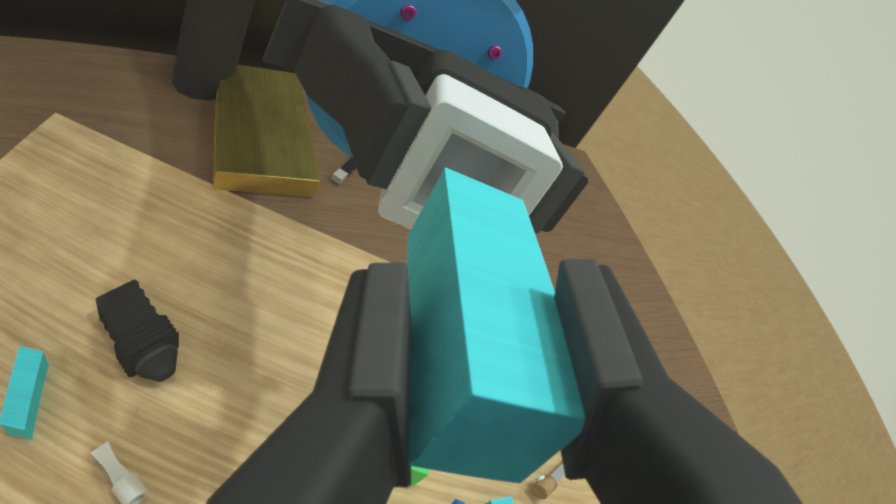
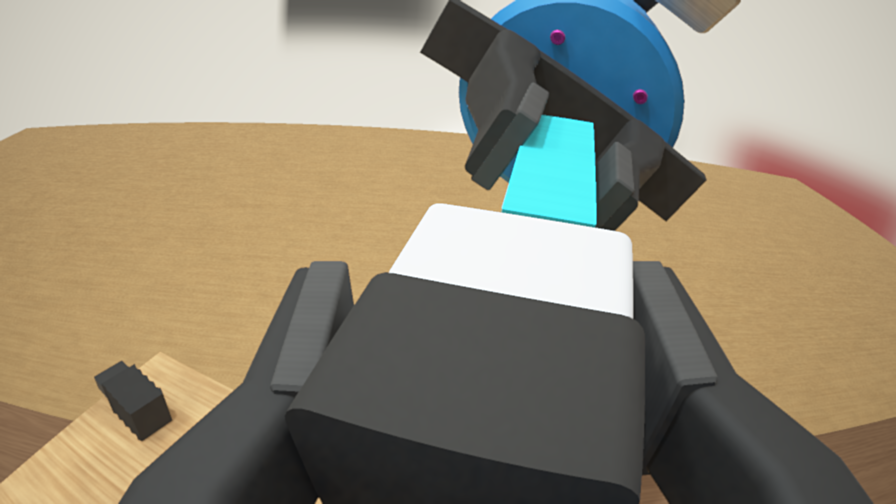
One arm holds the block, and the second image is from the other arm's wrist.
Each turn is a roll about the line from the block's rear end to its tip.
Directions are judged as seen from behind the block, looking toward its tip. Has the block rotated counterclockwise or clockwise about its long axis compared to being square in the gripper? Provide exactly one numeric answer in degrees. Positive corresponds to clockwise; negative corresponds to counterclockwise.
27
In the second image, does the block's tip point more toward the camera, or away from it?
toward
